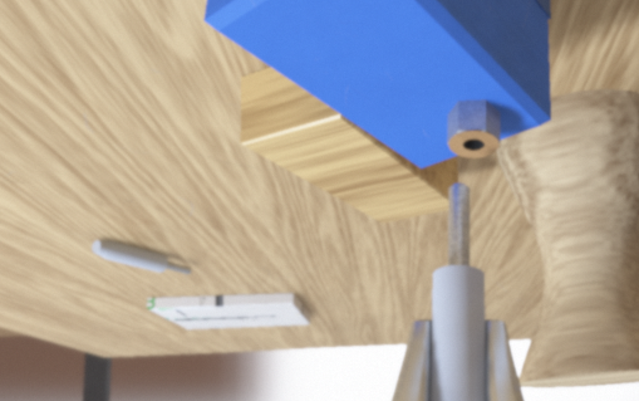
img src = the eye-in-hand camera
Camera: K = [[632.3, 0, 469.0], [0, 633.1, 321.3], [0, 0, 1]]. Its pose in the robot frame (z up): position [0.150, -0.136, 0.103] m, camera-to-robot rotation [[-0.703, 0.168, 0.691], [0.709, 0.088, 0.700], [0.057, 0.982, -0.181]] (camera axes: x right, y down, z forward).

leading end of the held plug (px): (459, 186)
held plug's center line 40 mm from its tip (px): (458, 395)
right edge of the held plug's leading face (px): (466, 186)
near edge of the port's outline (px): (473, 138)
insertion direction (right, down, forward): [0.01, -0.96, 0.27]
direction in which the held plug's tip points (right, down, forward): [0.00, -0.95, 0.31]
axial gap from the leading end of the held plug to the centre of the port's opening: 9 mm
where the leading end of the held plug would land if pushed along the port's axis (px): (459, 143)
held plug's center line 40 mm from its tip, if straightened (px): (456, 397)

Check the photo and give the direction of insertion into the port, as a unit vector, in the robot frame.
[0.02, 0.11, -0.99]

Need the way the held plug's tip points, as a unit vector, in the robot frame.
[0.06, 0.13, -0.99]

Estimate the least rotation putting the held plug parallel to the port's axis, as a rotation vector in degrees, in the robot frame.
[-1, 2, 0]

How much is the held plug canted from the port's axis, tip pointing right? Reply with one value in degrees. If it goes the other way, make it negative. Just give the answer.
0

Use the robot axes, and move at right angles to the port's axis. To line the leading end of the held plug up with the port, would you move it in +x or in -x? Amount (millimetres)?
-x, 2 mm

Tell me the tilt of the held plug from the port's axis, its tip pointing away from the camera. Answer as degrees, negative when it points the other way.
+2
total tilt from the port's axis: 2 deg
